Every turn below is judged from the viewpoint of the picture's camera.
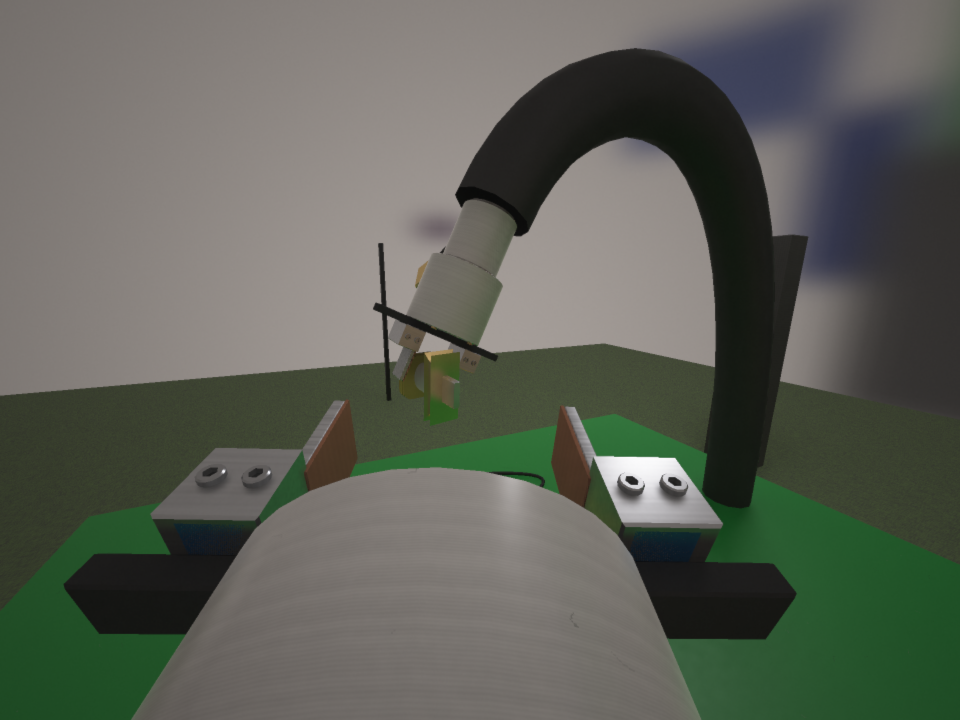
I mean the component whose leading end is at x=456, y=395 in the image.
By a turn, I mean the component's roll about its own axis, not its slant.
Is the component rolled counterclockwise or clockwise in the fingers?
Counterclockwise
